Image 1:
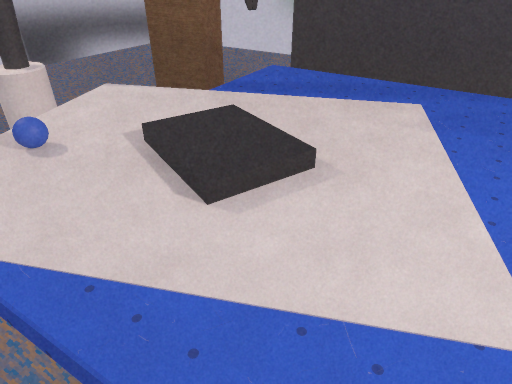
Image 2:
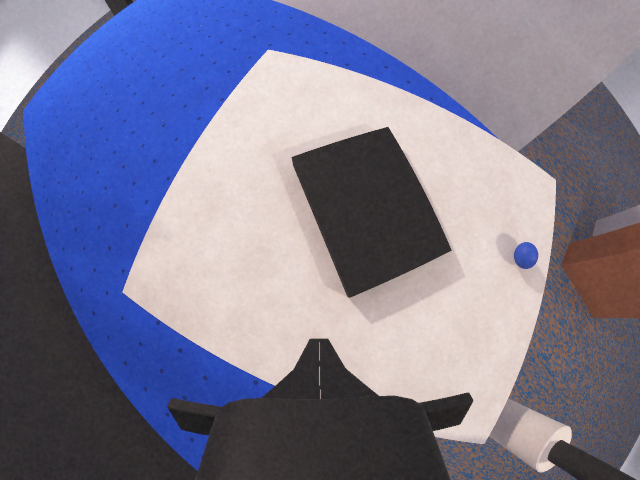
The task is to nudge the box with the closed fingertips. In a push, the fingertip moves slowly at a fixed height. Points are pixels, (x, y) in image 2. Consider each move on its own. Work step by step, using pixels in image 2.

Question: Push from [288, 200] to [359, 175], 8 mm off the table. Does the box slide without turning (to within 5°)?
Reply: Center of mass: [371, 205]
Looking along the push, its line passes 38 mm left of the center of mass.
Pushing on the left turns it clockwise.
Answer: No.

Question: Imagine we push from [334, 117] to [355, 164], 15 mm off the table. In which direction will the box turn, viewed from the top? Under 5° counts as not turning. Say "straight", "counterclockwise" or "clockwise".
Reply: Center of mass: [371, 205]
The line of the push goes through the center of mass.
That leaves almost no lever to turn it.
Answer: straight
